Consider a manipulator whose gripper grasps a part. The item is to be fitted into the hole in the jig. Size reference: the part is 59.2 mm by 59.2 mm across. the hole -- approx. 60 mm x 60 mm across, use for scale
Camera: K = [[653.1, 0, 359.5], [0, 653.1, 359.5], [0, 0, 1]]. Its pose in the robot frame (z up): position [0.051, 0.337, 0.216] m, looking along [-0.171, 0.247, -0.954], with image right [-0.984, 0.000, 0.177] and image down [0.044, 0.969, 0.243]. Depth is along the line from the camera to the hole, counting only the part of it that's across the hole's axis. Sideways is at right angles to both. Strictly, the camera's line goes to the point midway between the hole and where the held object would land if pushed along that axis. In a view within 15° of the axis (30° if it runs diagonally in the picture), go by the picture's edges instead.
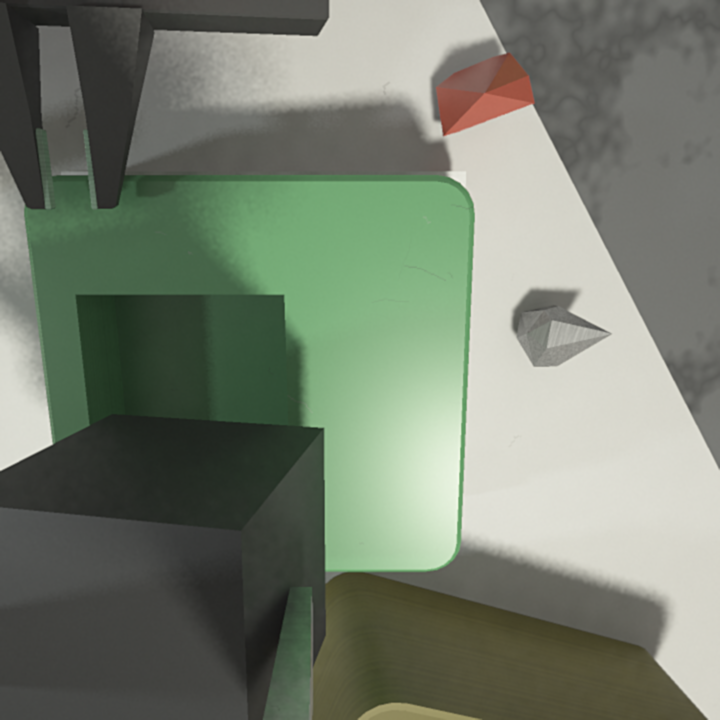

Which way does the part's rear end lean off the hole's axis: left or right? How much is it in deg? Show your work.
Leading end at x=219, y=524
50 mm back along its center line: x=118, y=637
If it were straight, that would be at x=166, y=649
The difference has a component of 46.6 px left
At about 5.06 px/mm, that's 46.6 / 5.06 = 9.2 mm
Its rear end leans asin(9.2 / 50) = 11° that way, so its leading end points right
=> 11 deg left
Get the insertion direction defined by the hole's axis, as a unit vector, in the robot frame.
[-0.18, 0.00, -0.98]
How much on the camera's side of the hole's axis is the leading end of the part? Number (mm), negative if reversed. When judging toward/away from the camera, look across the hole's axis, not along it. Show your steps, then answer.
Leading end at x=219, y=524, hole at x=186, y=394
Gap along the axis ≈ 25.1 mm
Pushed straight in, it lands at x=236, y=485
Its miss has a component of 54.6 px away from the camera
Scale that way ≈ 3.07 px/mm
Offset = 54.6 / 3.07 = 17.8 mm
=> -17.8
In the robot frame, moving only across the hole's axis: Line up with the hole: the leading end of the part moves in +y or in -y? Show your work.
Move right ≈ -26.8 mm, along [-0.84, 0.53, 0.15]
Move away from the camera ≈ -17.8 mm, along [0.52, 0.85, -0.09]
y: -26.8 × 0.53 + -17.8 × 0.85 = -29.3 mm
=> -y
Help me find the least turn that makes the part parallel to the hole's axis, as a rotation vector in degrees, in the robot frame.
[-2, -11, 0]
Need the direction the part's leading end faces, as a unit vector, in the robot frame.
[-0.36, 0.04, -0.93]
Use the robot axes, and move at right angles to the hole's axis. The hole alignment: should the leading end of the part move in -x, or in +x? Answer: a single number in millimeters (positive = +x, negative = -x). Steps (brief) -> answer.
Move right ≈ -26.8 mm, along [-0.84, 0.53, 0.15]
Move away from the camera ≈ -17.8 mm, along [0.52, 0.85, -0.09]
x: -26.8 × -0.84 + -17.8 × 0.52 = 13.3 mm
=> +13.3
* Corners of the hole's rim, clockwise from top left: x=75, y=294, x=284, y=294, x=290, y=487, x=96, y=487
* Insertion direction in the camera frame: [0.00, -0.25, 0.97]
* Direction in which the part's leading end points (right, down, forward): [0.19, -0.20, 0.96]
